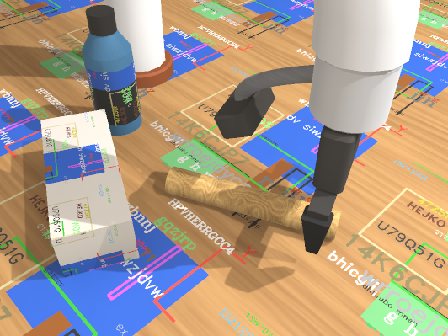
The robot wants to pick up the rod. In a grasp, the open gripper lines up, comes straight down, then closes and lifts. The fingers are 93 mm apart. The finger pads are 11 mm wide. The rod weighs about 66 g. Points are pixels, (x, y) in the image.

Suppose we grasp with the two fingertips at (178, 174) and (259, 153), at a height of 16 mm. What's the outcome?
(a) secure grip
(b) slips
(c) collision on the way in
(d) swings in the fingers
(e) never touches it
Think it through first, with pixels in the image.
Way in: a finger hits the rod at (174, 169).
Answer: c
